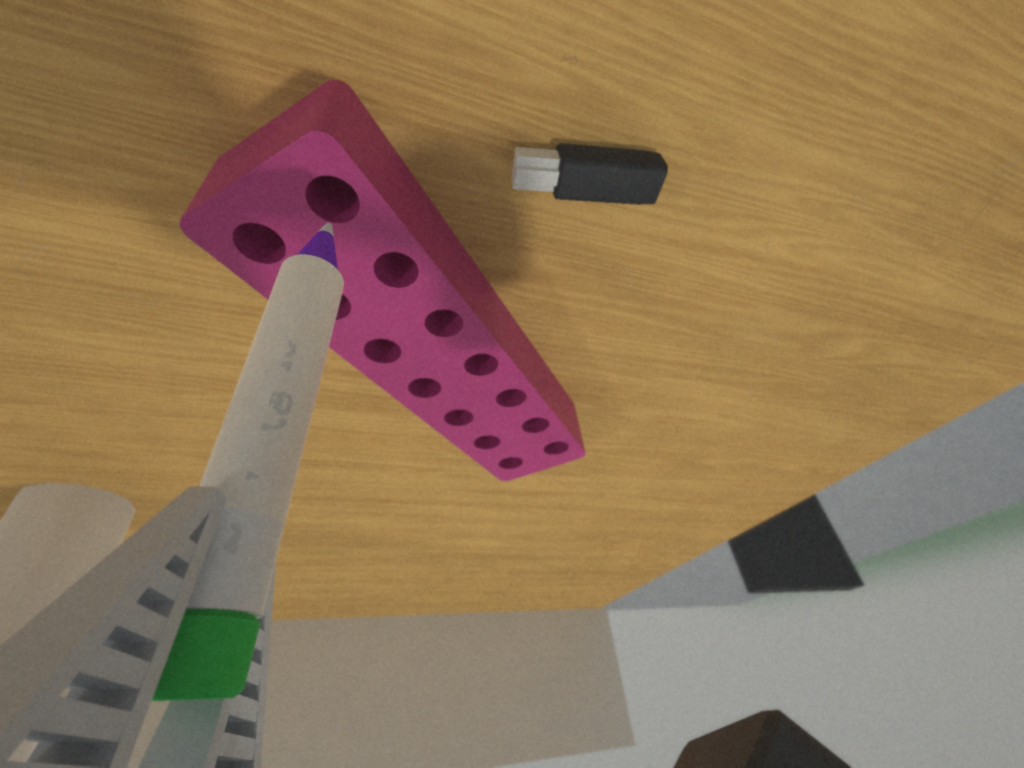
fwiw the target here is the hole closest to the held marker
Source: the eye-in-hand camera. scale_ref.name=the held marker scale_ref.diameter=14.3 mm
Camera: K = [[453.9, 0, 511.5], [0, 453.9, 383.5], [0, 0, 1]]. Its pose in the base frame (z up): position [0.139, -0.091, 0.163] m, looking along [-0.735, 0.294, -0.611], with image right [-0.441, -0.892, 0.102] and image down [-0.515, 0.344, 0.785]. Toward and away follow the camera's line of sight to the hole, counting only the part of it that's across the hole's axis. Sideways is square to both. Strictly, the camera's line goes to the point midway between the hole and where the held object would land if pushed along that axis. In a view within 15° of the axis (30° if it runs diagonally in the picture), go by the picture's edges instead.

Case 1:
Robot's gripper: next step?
Swing the held marker's back end 4.8° toward the viewer, pivoting on its leading end. Shift the held marker 0.6 mm to the left and 2.1 mm away from the viewer. Then push it straight in.
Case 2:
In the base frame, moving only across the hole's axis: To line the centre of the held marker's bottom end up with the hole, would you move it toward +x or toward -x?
-x
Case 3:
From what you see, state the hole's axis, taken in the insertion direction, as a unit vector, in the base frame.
[0.00, 0.00, -1.00]
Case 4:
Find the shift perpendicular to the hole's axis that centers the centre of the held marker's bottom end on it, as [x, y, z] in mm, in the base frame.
[-0.8, 2.1, 0.0]
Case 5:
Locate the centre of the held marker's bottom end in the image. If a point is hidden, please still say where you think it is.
(329, 225)
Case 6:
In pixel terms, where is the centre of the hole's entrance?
(333, 200)
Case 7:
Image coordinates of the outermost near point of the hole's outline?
(338, 177)
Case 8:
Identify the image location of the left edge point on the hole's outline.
(305, 189)
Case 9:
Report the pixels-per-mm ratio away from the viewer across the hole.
3.0
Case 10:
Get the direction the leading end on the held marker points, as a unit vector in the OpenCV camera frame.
[-0.04, -0.82, 0.57]
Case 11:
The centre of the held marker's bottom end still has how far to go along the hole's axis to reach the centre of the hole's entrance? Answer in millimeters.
15.2 mm
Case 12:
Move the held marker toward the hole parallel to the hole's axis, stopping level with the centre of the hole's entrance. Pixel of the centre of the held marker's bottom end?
(336, 194)
